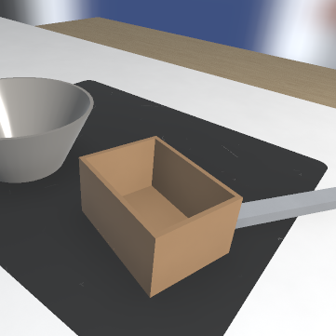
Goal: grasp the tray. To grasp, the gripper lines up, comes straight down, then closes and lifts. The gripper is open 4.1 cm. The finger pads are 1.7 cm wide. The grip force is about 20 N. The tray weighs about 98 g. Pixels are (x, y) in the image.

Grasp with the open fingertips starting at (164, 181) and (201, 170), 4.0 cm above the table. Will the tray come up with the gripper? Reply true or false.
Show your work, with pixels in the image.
Way in: clear.
The fingers overlap it by 1.8 cm from their tips.
Width at the pads: 0.4 cm
Once gripped, the pads press on it head-on.
Weight: about 98 g
Center of mass: (153, 210), 4.0 cm horizontally from the middle of where it's gripped
The pads can hold that.
Answer: true
